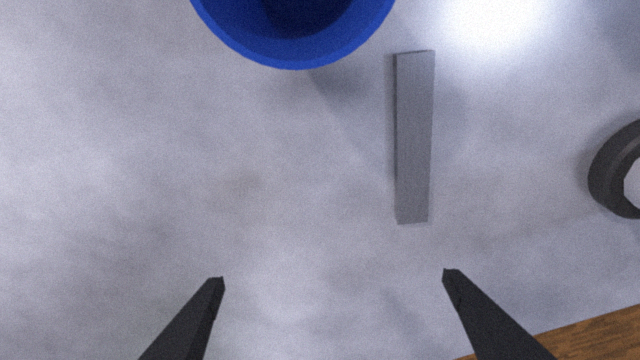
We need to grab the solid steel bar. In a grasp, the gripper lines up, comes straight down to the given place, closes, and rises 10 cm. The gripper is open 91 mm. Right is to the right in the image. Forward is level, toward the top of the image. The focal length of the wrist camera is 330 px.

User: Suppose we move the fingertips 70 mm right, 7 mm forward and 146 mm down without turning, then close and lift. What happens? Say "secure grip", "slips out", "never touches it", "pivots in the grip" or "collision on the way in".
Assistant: secure grip

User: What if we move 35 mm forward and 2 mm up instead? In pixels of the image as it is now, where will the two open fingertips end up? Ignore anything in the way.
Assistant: [210, 214] and [460, 205]

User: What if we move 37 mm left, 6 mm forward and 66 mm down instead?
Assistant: [187, 193] and [342, 188]

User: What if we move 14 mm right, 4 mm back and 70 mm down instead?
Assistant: [276, 204] and [424, 198]

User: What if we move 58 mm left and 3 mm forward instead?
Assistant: [80, 277] and [302, 269]
